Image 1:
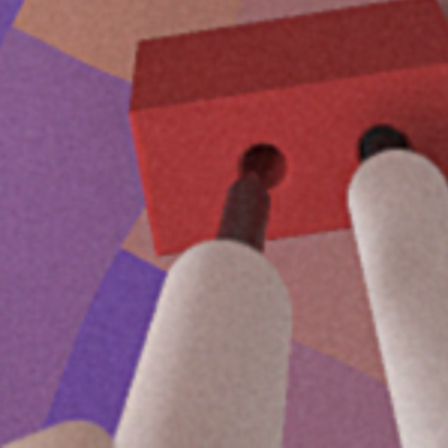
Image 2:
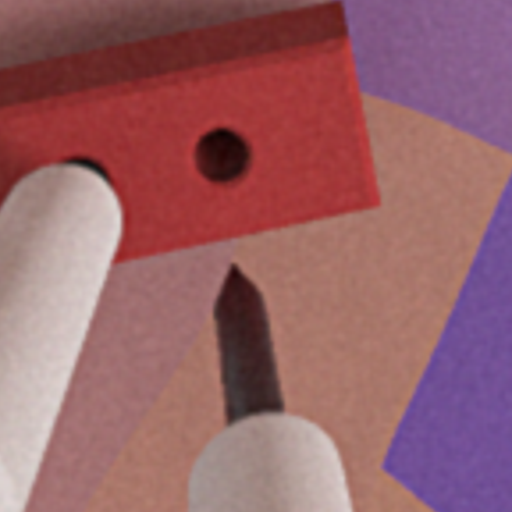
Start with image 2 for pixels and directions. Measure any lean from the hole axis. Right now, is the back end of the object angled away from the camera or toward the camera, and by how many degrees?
Away from the camera, 7 degrees
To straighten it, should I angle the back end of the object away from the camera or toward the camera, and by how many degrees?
Toward the camera, 7 degrees
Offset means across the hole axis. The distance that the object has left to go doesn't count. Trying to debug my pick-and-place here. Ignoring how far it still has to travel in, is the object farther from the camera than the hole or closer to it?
Farther
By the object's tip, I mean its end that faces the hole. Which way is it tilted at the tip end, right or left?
left
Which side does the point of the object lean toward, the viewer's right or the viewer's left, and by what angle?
The viewer's left, 8°
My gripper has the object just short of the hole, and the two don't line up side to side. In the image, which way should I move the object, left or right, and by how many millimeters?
Left, 2.9 mm
